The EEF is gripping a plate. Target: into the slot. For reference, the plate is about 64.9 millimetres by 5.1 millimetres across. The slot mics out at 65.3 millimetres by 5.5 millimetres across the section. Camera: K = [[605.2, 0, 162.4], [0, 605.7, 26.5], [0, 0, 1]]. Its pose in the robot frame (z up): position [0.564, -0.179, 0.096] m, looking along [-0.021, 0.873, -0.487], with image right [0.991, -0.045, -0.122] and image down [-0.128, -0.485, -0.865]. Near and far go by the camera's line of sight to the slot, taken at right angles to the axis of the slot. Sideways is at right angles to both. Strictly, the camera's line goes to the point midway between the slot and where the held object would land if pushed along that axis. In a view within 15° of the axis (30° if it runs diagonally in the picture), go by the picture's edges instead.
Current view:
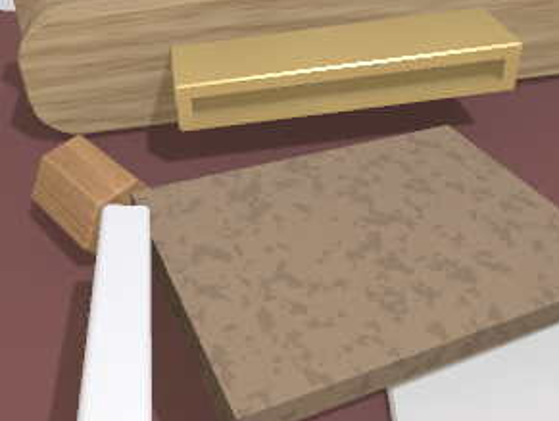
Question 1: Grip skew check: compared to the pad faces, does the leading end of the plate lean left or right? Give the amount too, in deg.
19 deg left
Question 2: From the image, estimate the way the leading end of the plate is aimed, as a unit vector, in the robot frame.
[-0.31, 0.95, 0.00]
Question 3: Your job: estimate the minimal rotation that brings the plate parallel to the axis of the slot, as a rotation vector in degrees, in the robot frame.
[0, 0, -18]
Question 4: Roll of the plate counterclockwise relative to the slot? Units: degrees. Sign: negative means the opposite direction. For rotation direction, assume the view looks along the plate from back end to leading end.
-10
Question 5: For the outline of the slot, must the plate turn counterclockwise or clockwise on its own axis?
counterclockwise
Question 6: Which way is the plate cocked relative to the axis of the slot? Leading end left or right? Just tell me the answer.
left
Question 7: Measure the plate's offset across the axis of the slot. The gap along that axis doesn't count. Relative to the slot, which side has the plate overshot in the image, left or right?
Left
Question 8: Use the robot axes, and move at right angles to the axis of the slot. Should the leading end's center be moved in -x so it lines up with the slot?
no
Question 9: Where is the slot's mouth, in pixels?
(347,89)
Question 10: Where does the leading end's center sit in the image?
(302,166)
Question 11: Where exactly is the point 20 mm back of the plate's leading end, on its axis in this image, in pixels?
(373,246)
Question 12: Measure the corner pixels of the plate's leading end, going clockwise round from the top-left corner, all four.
(130,191), (447,124), (440,145), (129,216)
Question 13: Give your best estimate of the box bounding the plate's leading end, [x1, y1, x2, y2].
[129, 124, 447, 216]
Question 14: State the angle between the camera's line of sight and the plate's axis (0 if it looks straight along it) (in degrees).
51
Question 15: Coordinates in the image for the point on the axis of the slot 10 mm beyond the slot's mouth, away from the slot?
(363,118)
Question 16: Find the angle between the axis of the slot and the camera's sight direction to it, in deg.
40
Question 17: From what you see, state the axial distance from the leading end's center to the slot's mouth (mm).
20.6
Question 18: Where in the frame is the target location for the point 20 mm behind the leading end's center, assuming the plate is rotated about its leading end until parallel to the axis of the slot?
(335,257)
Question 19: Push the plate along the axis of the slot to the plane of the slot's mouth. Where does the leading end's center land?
(278,98)
